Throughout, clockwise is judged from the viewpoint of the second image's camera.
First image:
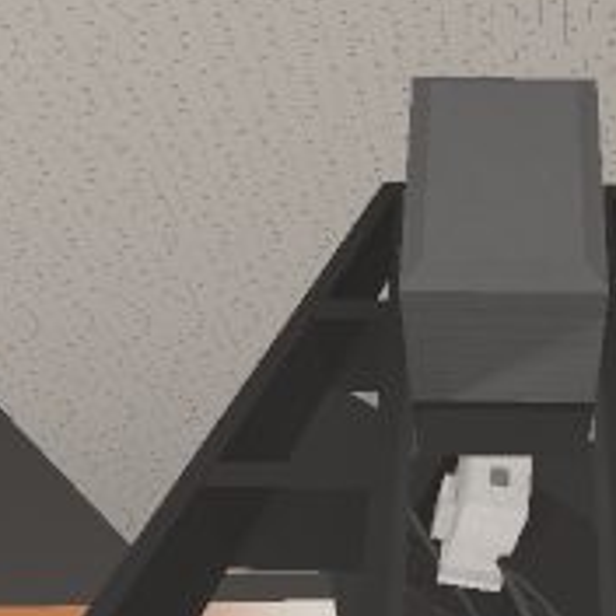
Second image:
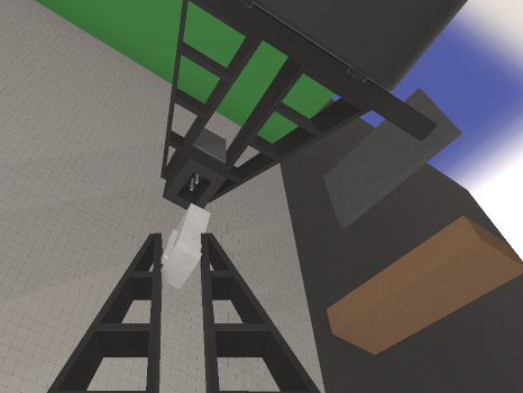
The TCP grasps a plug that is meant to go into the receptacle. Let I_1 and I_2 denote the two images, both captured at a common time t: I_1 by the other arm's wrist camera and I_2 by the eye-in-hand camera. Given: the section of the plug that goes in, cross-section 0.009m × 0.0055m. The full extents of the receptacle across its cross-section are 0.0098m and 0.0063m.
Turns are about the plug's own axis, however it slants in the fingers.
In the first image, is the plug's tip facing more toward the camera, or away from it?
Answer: toward
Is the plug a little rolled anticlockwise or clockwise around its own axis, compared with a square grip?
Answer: clockwise
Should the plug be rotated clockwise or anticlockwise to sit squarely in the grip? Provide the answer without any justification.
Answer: anticlockwise
